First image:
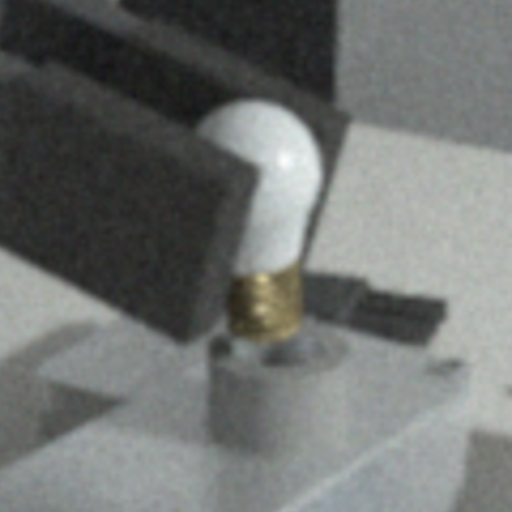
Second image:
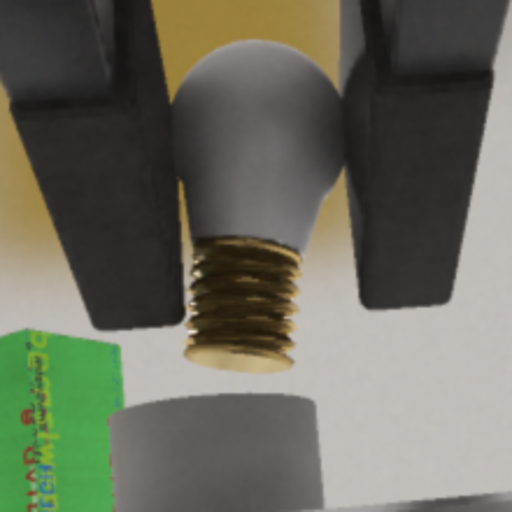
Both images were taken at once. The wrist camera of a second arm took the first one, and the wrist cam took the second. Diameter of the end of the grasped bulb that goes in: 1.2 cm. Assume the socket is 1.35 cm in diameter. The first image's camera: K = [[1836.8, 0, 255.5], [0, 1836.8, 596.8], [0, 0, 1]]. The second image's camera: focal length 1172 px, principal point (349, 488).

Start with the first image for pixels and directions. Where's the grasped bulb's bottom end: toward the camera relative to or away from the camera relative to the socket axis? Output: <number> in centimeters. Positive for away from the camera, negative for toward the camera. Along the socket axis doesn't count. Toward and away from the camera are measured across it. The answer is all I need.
-0.2
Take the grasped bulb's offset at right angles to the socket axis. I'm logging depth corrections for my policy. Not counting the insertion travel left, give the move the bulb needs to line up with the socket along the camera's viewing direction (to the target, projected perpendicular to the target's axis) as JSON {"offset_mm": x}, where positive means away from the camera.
{"offset_mm": 2}
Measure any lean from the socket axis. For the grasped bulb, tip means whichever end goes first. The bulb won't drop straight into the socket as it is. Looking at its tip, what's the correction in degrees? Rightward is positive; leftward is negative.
-5°
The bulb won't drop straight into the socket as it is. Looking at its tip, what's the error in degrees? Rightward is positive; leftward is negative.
+5°
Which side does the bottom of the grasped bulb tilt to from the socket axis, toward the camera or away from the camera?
away
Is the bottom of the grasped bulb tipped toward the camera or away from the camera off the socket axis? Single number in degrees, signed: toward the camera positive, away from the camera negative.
-8
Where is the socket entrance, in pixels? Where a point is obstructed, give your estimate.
(278, 348)
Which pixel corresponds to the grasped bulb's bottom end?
(264, 324)
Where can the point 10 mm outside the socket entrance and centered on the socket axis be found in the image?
(280, 286)
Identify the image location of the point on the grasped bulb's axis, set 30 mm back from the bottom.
(247, 136)
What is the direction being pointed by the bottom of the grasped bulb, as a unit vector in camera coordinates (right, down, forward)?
[0.08, 0.77, 0.63]
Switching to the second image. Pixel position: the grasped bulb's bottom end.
(238, 363)
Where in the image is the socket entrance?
(213, 412)
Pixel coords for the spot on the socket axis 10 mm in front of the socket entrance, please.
(205, 319)
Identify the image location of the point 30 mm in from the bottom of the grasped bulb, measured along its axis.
(262, 86)
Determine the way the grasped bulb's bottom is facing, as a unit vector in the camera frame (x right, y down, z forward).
[-0.08, 0.99, -0.08]
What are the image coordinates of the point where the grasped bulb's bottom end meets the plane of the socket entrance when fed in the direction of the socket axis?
(241, 408)
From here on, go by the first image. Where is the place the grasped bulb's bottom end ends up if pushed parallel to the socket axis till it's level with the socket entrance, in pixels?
(263, 354)
